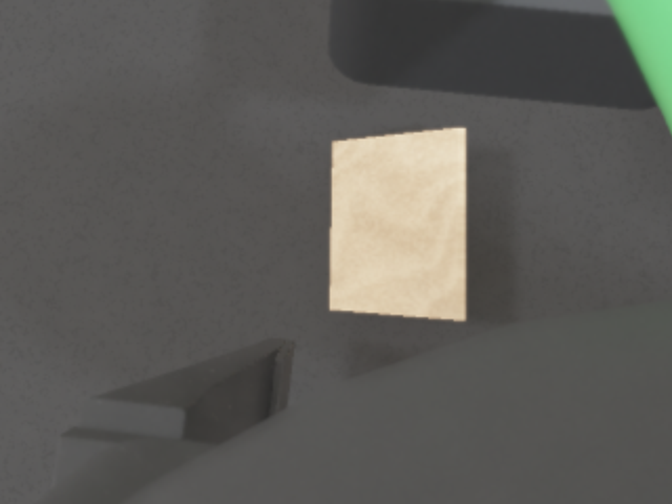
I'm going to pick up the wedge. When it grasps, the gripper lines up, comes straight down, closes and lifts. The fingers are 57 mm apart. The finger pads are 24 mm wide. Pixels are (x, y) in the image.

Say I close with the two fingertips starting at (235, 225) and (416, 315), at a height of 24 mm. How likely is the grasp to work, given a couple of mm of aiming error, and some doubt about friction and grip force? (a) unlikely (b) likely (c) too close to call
a
